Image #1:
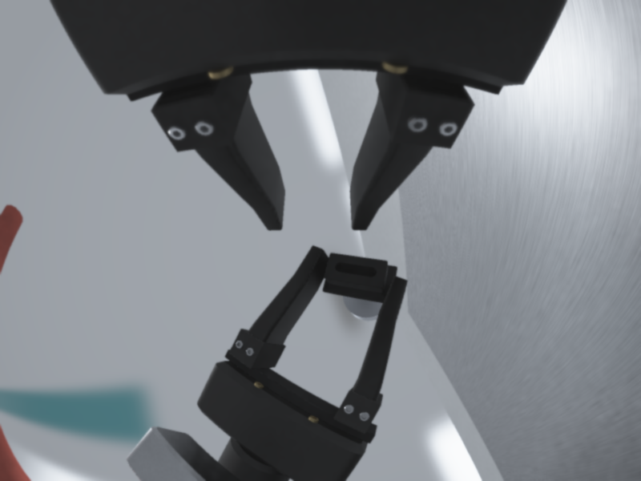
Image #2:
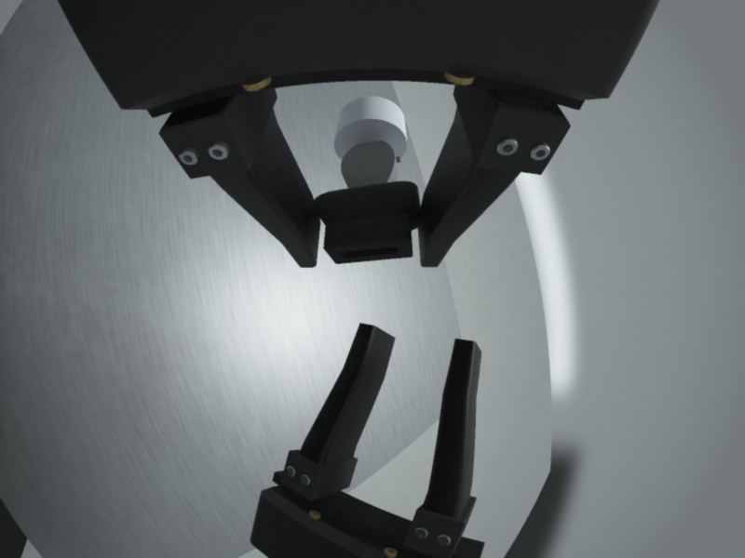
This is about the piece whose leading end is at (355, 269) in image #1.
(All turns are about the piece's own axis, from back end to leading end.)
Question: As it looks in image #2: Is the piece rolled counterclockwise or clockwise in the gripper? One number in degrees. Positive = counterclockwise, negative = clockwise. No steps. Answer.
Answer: +12.0
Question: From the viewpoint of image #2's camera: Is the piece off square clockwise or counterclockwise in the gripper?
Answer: counterclockwise
